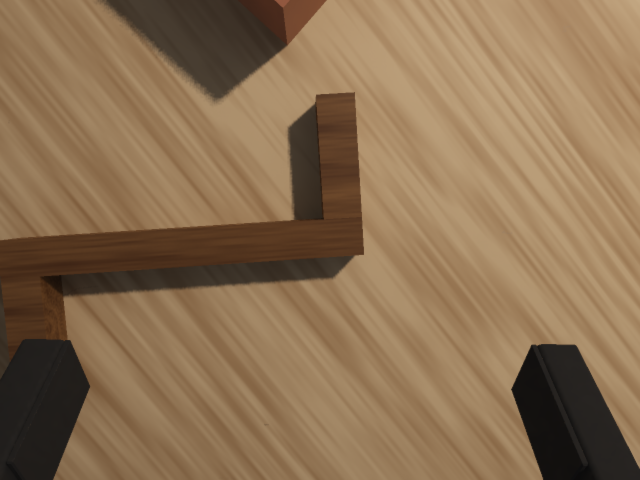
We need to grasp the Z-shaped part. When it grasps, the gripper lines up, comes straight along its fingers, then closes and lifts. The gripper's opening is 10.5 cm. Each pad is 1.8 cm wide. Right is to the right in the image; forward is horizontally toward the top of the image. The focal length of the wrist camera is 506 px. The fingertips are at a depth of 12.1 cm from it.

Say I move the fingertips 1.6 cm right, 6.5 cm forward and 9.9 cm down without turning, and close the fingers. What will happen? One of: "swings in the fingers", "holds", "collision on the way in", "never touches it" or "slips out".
never touches it
